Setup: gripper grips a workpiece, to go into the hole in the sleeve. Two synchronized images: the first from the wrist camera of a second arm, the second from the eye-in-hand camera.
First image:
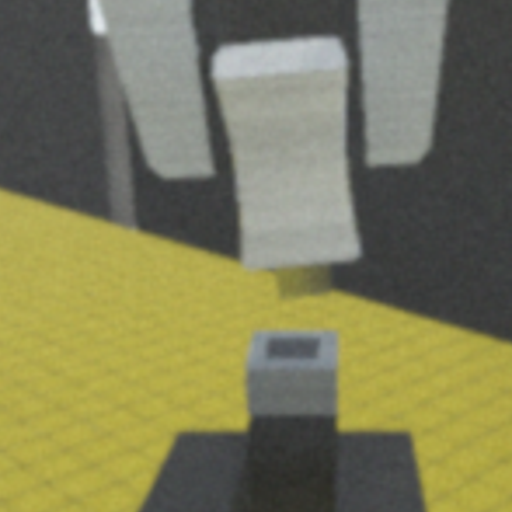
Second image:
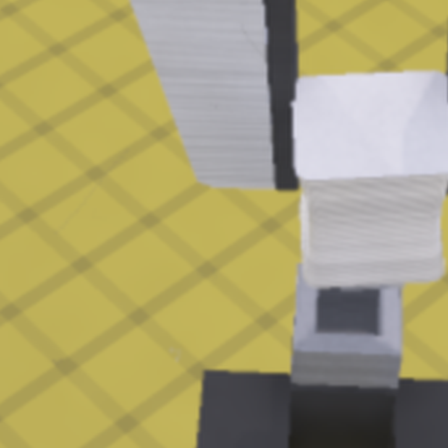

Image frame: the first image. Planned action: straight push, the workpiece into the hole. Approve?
No. Tilt the workpiece's rear end 4.3 degrees right and 11.6 degrees away from the camera, pivoting on its tip. Twist it 4.2 degrees clockwise, as seen from its rear end. Shift the workpiece 1.6 mm left and 0.6 mm away from the camera. Then guide it straight in.
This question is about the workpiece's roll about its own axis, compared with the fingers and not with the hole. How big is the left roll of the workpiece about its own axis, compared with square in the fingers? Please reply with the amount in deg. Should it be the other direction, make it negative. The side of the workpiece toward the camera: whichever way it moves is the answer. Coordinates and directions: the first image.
-4.2
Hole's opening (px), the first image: [293, 346]
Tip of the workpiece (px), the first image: [304, 283]
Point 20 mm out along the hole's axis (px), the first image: [288, 193]
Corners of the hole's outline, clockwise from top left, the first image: [268, 336], [320, 336], [318, 357], [264, 357]
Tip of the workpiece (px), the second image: [371, 261]
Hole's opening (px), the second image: [349, 306]
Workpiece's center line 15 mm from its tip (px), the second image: [372, 193]
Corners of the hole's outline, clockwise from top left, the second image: [318, 279], [381, 281], [381, 334], [316, 331]
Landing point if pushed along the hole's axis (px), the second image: [364, 311]
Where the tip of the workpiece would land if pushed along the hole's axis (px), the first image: [305, 348]
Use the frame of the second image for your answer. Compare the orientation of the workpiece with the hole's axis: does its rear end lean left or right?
Left
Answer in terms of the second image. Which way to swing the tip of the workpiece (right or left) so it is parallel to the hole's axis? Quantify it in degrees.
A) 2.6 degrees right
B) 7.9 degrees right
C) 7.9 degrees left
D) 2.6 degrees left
D
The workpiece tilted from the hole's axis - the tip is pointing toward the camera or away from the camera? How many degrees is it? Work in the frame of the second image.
12.1 degrees away
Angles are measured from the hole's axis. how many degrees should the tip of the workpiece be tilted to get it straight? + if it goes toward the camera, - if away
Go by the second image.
+12.1°
